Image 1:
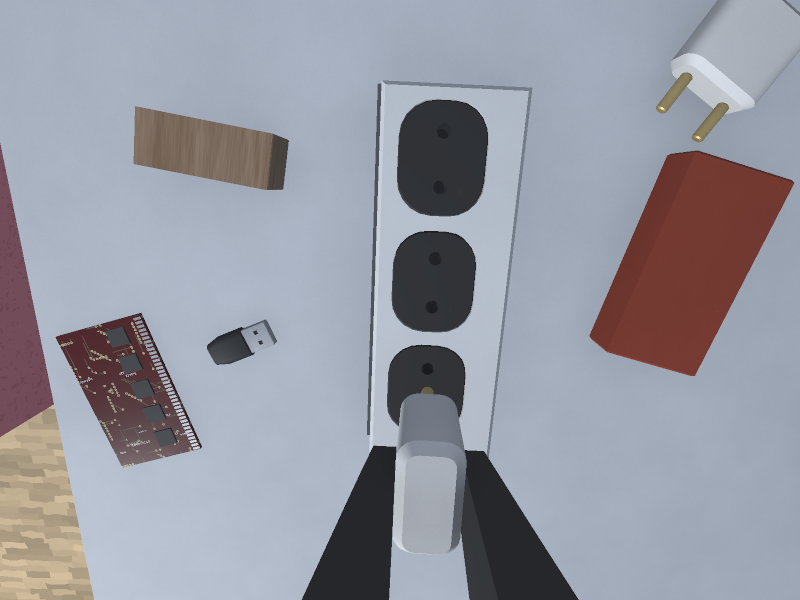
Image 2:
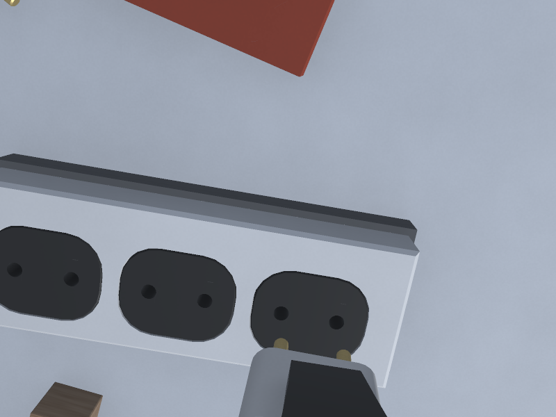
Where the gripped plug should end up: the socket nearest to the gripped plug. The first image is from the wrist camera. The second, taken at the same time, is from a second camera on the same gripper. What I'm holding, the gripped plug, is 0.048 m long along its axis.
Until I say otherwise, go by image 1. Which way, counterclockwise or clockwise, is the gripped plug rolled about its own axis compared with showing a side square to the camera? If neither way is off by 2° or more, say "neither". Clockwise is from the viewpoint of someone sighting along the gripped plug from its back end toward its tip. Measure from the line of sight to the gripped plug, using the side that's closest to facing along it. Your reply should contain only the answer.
Clockwise
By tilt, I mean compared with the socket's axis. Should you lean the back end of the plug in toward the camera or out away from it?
away
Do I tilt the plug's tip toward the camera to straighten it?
Yes.
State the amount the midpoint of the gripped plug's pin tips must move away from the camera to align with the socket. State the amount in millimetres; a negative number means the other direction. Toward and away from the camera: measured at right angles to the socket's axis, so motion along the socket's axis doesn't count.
-0.5
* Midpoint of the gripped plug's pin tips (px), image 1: (425, 415)
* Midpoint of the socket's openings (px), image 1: (426, 390)
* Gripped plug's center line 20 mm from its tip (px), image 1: (426, 445)
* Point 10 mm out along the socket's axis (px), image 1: (427, 402)
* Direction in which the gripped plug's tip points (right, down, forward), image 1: [0.05, -0.21, 0.98]
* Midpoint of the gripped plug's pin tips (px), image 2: (312, 349)
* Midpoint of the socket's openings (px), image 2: (308, 318)
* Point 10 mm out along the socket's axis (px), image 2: (309, 332)
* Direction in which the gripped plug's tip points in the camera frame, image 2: [0.08, -0.27, 0.96]
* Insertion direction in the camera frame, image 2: [0.02, -0.26, 0.97]
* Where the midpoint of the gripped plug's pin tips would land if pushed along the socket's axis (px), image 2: (310, 320)
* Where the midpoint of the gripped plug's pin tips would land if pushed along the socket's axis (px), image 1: (424, 391)
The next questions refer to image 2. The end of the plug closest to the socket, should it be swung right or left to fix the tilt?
It should be swung left.
